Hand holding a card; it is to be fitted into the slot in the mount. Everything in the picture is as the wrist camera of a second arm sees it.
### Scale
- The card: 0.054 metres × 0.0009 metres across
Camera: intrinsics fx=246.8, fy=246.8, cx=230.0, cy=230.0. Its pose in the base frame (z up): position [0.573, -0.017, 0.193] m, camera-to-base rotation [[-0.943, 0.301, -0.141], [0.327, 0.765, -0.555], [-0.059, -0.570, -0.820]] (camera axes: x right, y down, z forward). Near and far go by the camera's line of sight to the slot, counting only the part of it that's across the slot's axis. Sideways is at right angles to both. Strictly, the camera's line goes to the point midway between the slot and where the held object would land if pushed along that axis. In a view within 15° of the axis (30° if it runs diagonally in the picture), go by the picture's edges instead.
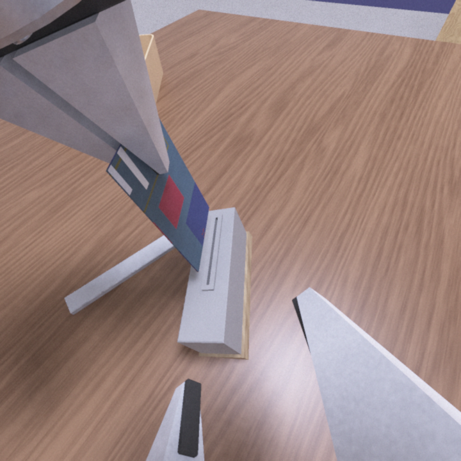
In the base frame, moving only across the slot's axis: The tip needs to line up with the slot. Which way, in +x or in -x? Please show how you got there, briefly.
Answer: Move right ≈ 0.4 mm, along [-0.95, -0.23, 0.20]
Move away from the camera ≈ -6.0 mm, along [0.20, -0.97, -0.14]
x: 0.4 × -0.95 + -6.0 × 0.2 = -1.6 mm
=> -x
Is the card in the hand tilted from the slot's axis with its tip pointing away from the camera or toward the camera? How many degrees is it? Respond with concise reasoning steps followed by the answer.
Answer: Tip at [204, 237]
50 mm back along its center line: [169, 186]
If it were straight, that would be at [168, 187]
The difference has a component of 0.2 px away from the camera
At about 1.1 px/mm, that's 0.2 / 1.1 = 0.2 mm
Its rear end leans asin(0.2 / 50) = 0° that way
=> 0 degrees
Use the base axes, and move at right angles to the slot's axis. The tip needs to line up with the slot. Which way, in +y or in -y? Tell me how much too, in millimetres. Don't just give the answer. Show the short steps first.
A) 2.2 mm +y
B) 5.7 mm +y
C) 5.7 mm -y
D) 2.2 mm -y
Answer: Move right ≈ 0.4 mm, along [-0.95, -0.23, 0.20]
Move away from the camera ≈ -6.0 mm, along [0.20, -0.97, -0.14]
y: 0.4 × -0.23 + -6.0 × -0.97 = 5.7 mm
=> B
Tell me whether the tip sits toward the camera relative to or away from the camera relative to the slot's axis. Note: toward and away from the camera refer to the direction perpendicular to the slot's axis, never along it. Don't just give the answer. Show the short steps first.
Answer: Tip at [204, 237], slot at [212, 248]
Gap along the axis ≈ 8.2 mm
Pushed straight in, it lands at [208, 243]
Its miss has a component of 6.5 px away from the camera
Scale that way ≈ 1.09 px/mm
Offset = 6.5 / 1.09 = 6.0 mm
=> Away
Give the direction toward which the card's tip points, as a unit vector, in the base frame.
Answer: [-0.21, 0.10, -0.97]
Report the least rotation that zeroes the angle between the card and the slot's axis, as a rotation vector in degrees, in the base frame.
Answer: [0, 0, 0]
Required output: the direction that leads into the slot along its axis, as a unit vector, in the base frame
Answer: [-0.22, 0.10, -0.97]
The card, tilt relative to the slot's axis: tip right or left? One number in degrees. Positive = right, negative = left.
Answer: -1
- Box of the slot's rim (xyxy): [206, 217, 217, 284]
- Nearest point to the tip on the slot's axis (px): [208, 242]
